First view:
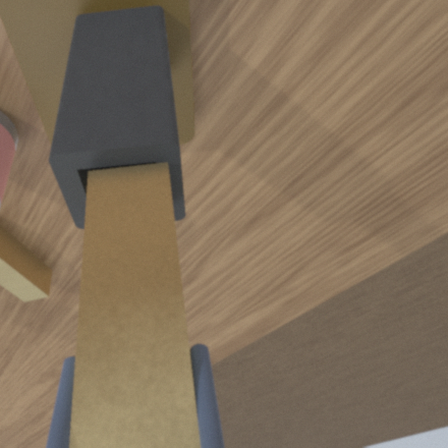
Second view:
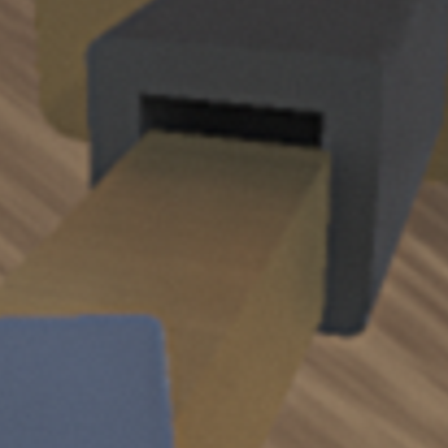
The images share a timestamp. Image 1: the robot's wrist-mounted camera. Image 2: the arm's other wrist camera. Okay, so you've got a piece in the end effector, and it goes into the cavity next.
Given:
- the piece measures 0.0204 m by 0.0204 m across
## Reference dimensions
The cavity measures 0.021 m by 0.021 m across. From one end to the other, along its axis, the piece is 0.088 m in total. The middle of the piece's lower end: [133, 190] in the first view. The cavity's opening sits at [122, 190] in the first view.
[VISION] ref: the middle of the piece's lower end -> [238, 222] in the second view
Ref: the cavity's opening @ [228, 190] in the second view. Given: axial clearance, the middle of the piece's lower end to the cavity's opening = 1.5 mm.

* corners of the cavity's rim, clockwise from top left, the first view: [76, 169], [156, 161], [163, 209], [93, 216]
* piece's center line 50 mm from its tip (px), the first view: [140, 399]
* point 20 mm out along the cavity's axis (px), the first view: [121, 255]
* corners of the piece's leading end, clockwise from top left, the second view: [155, 134], [326, 153], [318, 309], [158, 285]
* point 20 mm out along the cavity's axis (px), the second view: [170, 266]
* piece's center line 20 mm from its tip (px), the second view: [181, 308]
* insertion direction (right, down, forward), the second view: [0.39, -0.34, 0.85]
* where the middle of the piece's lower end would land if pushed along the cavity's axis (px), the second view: [242, 217]
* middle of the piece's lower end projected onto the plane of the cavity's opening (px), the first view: [133, 185]
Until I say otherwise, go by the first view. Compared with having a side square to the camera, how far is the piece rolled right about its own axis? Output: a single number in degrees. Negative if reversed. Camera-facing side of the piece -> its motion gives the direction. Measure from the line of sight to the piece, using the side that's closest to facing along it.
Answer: -7
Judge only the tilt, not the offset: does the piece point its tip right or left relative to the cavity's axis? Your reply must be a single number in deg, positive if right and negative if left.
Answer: -1
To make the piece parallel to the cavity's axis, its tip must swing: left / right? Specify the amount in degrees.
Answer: right, 1°
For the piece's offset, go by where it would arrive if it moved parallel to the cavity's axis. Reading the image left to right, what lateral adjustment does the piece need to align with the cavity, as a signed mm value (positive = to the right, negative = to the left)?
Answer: -2.9 mm
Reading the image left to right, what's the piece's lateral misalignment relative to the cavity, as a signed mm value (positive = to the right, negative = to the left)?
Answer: +2.9 mm
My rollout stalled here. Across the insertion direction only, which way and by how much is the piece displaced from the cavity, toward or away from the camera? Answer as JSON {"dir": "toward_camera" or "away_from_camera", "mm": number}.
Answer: {"dir": "toward_camera", "mm": 2.1}
